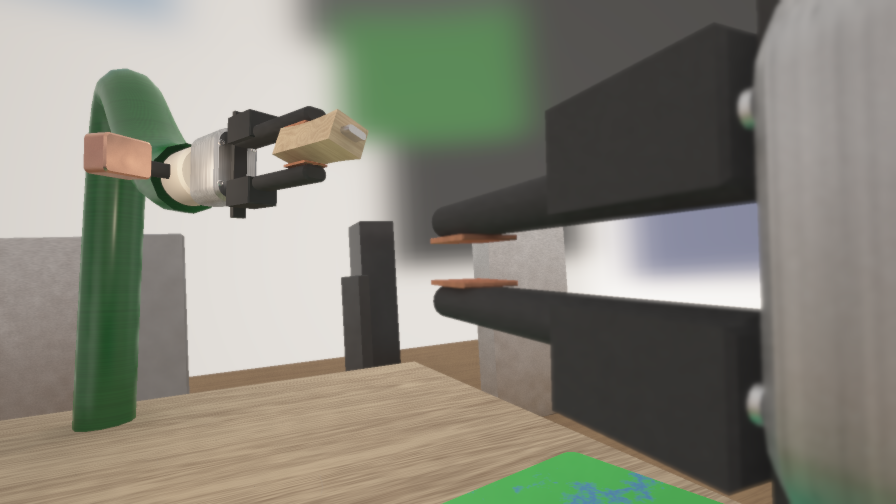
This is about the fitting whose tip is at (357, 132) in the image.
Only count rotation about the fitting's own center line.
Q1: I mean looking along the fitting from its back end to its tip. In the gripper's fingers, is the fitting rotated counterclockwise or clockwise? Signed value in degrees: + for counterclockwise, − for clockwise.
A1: 18
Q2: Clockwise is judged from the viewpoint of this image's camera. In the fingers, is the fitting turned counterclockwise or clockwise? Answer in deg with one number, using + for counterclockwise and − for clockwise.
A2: -18
